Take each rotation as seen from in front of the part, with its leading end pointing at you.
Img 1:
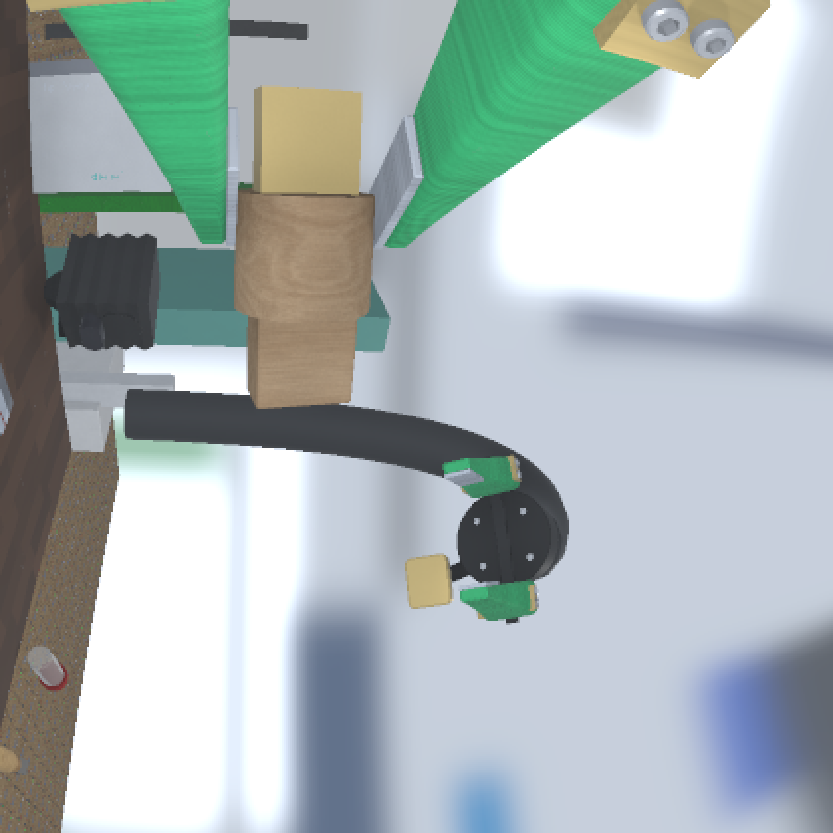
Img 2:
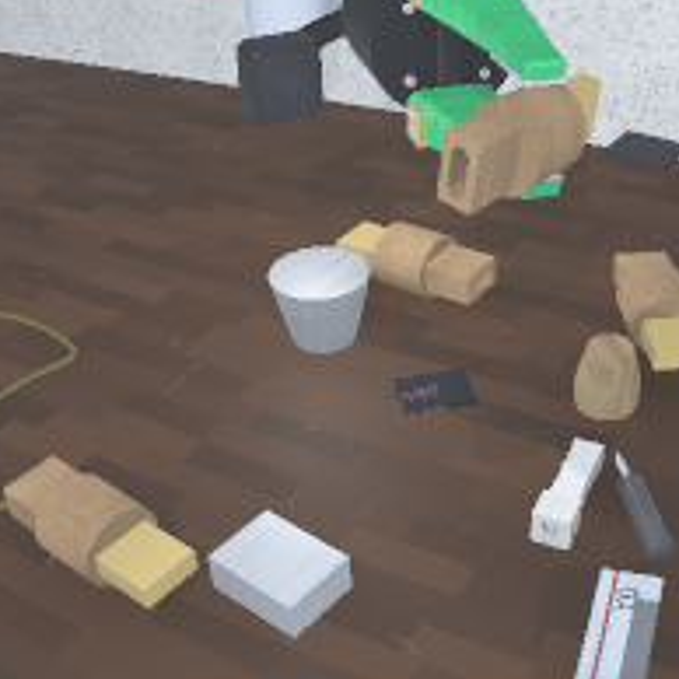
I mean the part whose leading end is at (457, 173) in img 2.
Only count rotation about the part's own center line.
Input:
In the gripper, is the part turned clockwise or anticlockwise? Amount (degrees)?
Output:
8.7° clockwise
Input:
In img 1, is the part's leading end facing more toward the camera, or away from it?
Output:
away
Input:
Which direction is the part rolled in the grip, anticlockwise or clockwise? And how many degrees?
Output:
8.7° clockwise
